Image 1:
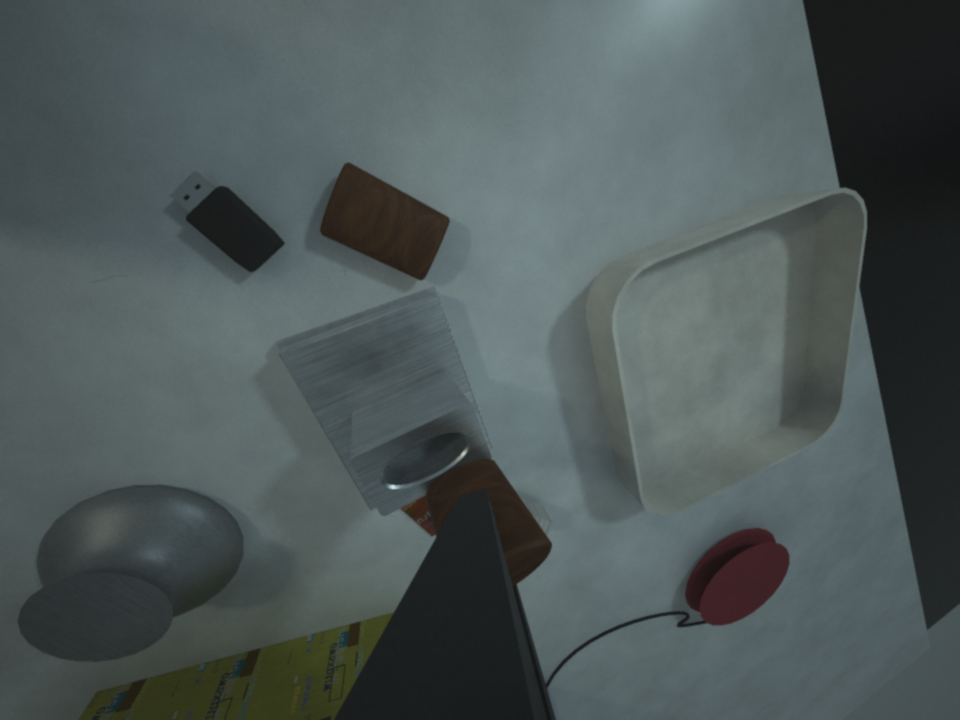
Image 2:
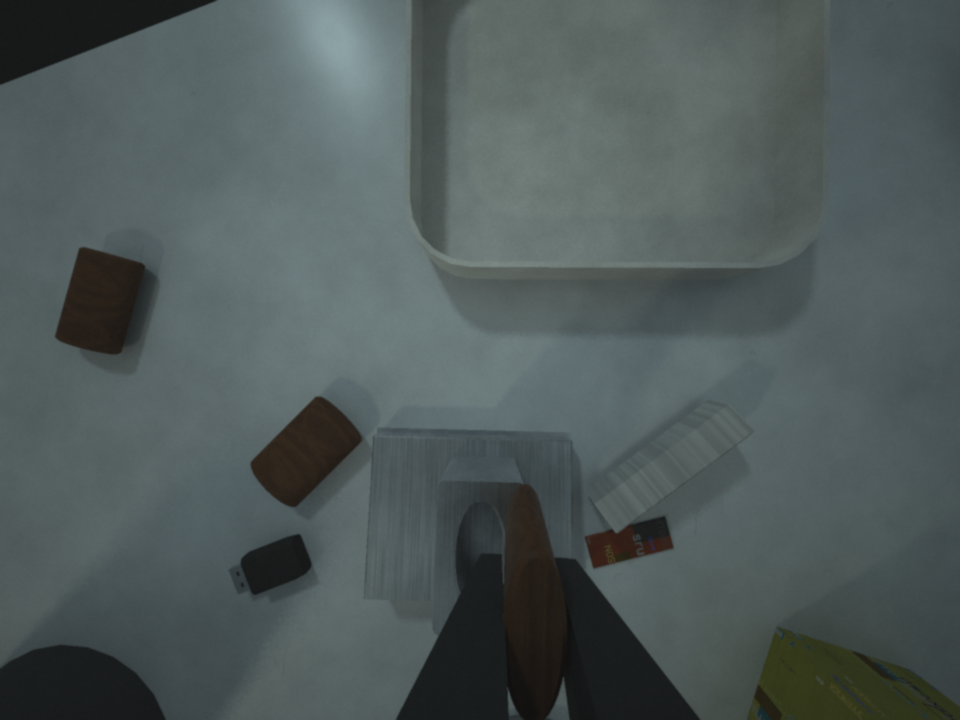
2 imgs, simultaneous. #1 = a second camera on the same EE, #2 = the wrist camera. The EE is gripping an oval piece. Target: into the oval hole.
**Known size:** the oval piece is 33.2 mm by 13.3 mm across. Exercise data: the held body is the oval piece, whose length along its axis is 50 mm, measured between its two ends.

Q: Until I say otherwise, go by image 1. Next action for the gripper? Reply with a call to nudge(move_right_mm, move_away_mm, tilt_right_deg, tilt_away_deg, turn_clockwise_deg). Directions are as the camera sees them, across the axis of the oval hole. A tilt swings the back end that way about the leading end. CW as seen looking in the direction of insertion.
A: nudge(-10.2, -15.3, 0, 4, -1)
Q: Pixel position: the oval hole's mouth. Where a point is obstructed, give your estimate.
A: [426, 459]
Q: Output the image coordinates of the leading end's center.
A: [461, 478]
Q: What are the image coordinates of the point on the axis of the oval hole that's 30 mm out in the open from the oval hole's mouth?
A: [444, 511]
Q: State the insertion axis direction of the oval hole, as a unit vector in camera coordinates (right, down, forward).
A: [-0.35, -0.26, 0.90]
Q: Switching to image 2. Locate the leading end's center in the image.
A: [524, 531]
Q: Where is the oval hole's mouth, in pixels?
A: [479, 557]
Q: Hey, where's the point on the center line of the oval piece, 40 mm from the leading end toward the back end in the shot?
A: [531, 606]
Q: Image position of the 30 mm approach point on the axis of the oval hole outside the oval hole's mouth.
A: [476, 616]
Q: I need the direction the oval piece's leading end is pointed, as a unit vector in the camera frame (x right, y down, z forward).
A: [0.08, 0.12, 0.99]
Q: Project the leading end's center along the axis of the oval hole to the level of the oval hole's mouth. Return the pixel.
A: [523, 529]
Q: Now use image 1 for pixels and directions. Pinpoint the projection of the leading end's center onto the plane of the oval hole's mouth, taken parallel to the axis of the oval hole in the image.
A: [460, 476]
